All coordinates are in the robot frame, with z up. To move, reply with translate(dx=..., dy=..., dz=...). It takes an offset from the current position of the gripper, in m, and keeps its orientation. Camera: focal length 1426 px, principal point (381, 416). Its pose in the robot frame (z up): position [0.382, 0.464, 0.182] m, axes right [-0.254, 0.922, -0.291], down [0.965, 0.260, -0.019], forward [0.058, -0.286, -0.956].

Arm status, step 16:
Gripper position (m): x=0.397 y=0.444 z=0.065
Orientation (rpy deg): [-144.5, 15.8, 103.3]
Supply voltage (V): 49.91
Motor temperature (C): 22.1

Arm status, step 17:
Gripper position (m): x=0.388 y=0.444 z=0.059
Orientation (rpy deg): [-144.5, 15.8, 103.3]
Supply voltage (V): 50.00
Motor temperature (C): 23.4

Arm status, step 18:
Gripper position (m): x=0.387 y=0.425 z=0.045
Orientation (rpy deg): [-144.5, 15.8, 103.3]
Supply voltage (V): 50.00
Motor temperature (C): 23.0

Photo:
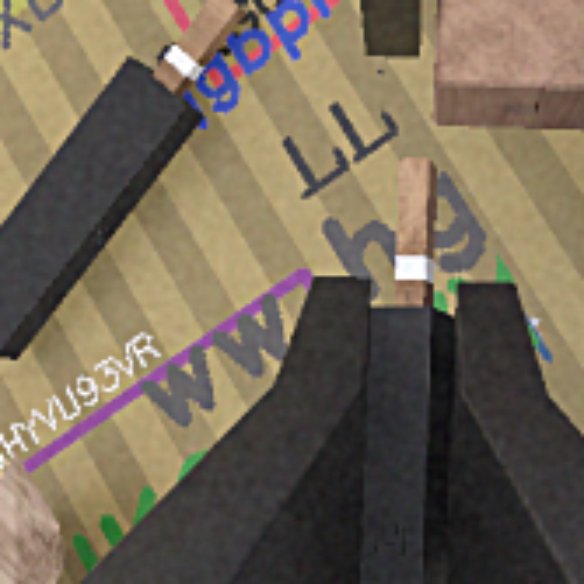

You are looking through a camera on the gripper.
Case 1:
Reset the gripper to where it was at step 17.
translate(dx=0.001, dy=0.019, dz=0.014)
